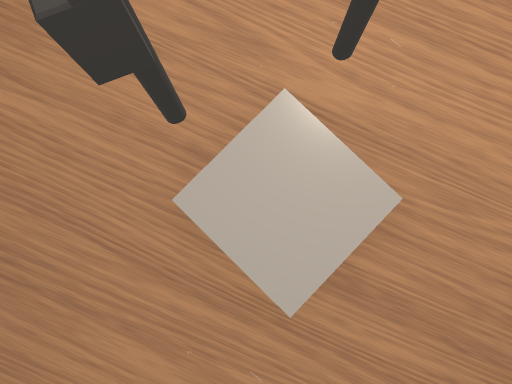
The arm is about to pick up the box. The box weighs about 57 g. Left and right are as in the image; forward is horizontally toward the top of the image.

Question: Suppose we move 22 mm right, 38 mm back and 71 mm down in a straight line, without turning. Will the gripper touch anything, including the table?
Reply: Yes
